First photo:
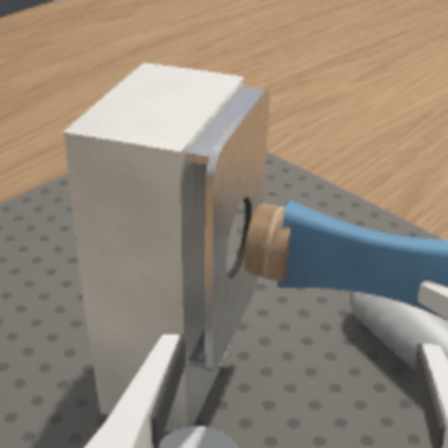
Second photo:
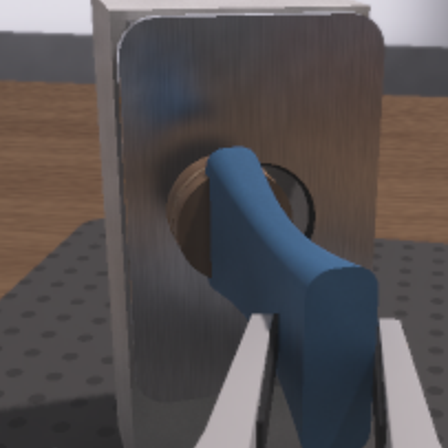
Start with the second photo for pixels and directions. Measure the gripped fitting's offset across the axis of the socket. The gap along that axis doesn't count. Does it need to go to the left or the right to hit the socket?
right

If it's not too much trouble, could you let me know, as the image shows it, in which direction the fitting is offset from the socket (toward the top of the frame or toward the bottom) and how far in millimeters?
Toward the top of the frame, 9 mm

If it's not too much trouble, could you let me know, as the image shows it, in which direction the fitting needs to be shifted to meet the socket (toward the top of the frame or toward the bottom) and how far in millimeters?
Toward the bottom of the frame, 9 mm
